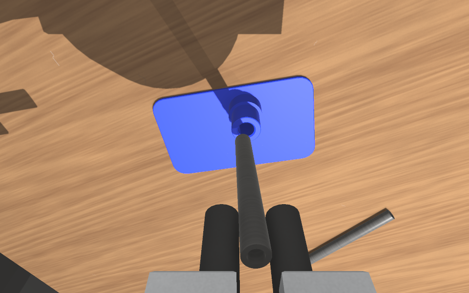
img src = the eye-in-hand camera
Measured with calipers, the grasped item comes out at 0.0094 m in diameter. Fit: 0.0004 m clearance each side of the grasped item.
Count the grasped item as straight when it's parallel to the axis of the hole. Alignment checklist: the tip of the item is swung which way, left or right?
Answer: left
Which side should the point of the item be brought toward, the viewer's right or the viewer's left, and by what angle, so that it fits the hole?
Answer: The viewer's right, 1.7°
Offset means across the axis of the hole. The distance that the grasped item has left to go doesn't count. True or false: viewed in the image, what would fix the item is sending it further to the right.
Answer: True
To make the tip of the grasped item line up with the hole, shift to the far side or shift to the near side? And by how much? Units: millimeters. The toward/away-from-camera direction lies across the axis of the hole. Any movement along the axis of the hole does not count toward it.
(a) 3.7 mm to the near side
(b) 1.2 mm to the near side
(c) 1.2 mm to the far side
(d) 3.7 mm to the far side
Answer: b
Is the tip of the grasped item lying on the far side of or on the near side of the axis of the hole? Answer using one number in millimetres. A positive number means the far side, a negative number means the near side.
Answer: 1.2
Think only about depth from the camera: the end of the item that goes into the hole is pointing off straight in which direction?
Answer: Away from the camera
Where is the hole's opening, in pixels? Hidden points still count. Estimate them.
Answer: [246, 130]
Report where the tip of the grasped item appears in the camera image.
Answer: [242, 141]
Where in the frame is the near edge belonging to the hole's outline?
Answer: [245, 123]
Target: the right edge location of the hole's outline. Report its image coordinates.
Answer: [254, 129]
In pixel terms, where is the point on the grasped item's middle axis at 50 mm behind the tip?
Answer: [247, 179]
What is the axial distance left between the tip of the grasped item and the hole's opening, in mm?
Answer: 10.1 mm
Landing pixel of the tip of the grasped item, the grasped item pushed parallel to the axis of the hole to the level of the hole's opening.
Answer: [242, 132]
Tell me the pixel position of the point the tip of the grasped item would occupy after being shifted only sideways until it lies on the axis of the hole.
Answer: [246, 139]
